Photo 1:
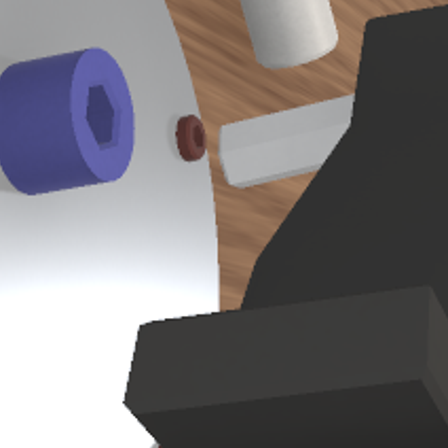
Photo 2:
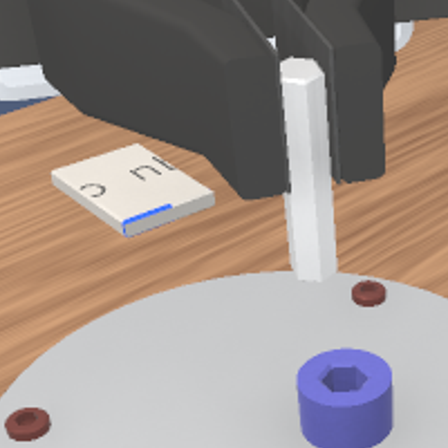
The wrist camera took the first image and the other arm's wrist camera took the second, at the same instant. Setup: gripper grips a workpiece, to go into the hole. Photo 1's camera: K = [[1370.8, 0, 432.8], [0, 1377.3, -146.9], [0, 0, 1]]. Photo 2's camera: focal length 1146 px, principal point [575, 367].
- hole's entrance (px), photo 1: [104, 113]
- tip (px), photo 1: [227, 158]
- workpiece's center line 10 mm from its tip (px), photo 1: [312, 137]
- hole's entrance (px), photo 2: [344, 376]
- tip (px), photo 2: [314, 270]
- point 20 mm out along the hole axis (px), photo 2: [338, 276]
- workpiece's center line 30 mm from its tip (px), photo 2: [300, 109]
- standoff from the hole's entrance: 16.3 mm
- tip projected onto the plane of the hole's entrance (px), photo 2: [320, 350]
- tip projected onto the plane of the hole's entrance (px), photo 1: [94, 181]

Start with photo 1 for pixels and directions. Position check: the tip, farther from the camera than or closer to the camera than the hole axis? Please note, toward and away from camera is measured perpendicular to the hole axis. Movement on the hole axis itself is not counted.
closer

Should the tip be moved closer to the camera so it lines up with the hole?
no

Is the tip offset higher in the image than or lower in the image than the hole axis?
lower

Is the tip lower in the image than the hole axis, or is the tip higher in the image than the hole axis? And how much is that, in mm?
lower, 7.4 mm

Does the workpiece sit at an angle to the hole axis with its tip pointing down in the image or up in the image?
down

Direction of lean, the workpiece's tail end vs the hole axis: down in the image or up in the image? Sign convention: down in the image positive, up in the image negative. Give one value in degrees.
-3

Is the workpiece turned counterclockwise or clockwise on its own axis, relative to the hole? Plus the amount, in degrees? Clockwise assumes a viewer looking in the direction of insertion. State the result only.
clockwise, 14°

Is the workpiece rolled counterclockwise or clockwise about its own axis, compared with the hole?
clockwise

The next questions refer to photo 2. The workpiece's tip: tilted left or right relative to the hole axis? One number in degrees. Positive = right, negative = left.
0
